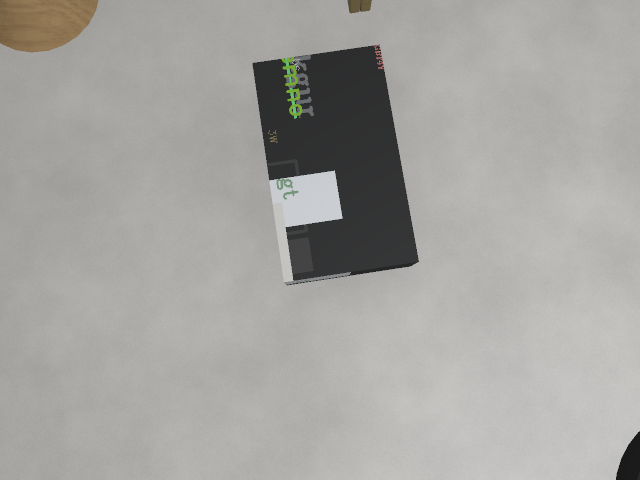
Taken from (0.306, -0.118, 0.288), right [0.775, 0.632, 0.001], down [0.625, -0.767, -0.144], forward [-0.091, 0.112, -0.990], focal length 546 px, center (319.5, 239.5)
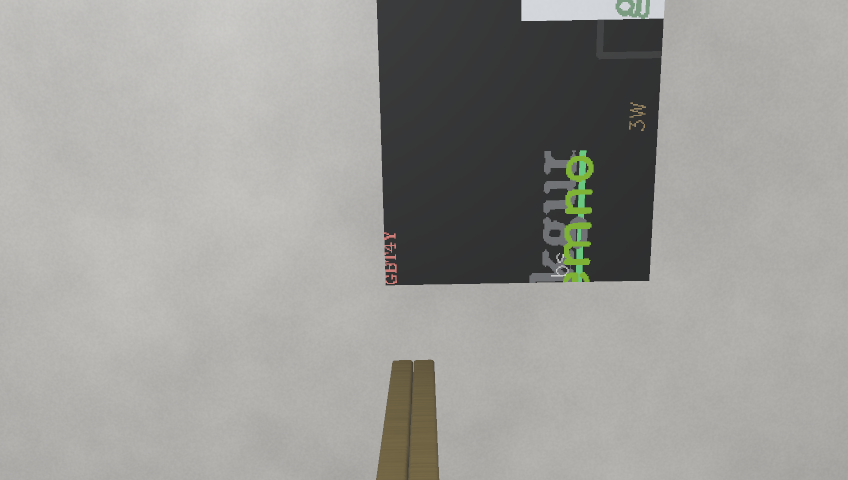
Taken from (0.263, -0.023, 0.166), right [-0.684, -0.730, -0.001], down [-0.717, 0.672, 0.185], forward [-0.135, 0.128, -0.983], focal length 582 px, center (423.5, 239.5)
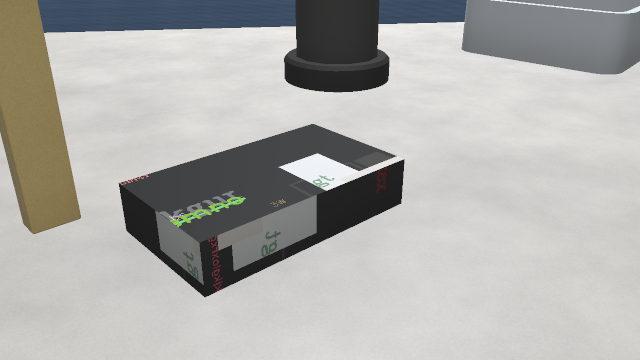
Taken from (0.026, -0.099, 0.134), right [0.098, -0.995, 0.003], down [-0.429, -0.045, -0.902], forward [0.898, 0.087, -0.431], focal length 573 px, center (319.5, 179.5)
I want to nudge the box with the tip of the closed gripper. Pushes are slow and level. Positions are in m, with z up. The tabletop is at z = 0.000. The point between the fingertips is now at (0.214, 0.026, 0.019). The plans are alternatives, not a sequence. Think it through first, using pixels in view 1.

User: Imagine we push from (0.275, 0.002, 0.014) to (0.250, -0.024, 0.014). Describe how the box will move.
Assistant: Center of mass: (332, 166)
Path: (418, 101) to (349, 110)
Looking along the push, its line passes 0.028 m right of the center of mass.
Pushing on the right turns it counterclockwise.
Answer: It slides, and turns counterclockwise by about 15° (seen from above).

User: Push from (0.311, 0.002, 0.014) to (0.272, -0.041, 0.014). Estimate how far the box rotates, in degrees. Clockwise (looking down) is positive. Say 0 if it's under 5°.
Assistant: Center of mass: (332, 166)
Path: (473, 144) to (362, 160)
The line of the push goes through the center of mass.
That leaves almost no lever to turn it.
Answer: 0
